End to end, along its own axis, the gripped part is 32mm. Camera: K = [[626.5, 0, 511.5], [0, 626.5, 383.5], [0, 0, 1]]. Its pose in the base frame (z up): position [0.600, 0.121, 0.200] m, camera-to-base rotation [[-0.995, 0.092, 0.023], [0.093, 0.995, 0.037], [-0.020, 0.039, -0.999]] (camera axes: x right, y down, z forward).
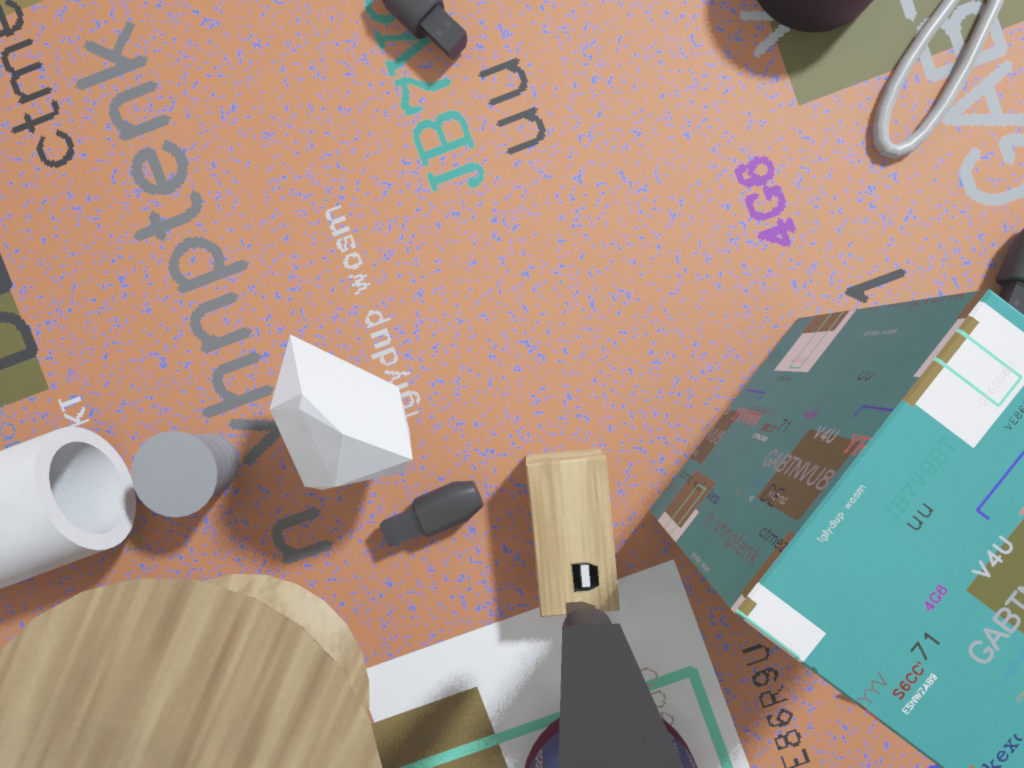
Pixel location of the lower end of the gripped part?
[580, 617]
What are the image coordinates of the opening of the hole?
[585, 576]
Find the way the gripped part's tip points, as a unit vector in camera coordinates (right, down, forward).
[-0.01, 0.02, 1.00]
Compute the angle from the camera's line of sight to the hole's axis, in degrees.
20.0
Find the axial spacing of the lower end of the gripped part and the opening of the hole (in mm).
28.4
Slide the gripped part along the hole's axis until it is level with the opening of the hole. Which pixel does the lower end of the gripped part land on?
[572, 577]
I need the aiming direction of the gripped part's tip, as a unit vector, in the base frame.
[0.04, 0.06, -1.00]
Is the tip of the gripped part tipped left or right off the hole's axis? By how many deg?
2.7° left
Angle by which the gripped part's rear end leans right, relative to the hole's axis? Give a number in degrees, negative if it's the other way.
2.7
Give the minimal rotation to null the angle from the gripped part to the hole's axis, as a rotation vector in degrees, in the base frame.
[-3, 2, 0]
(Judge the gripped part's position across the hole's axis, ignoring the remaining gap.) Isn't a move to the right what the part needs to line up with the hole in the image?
Yes
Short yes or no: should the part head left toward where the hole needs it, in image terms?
No
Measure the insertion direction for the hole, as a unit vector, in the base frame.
[0.00, 0.00, -1.00]
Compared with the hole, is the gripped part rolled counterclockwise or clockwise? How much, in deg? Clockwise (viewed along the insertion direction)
2.3° clockwise
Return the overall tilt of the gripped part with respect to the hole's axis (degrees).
3.9
